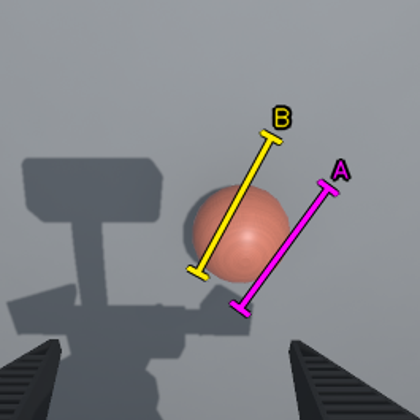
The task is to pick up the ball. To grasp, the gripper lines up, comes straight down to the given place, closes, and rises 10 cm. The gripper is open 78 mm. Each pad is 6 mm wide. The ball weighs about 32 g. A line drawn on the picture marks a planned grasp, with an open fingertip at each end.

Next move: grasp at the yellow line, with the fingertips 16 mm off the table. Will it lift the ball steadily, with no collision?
Yes
